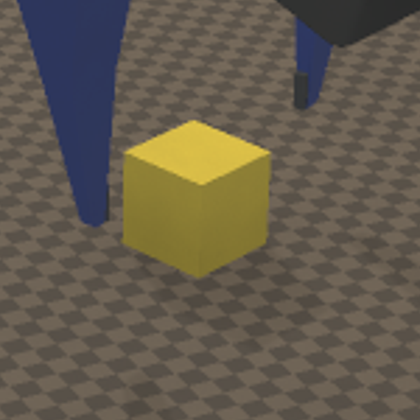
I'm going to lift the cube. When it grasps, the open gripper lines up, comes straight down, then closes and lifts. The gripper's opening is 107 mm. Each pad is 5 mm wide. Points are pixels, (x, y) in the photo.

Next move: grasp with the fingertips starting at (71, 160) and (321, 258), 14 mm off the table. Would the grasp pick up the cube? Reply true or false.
true
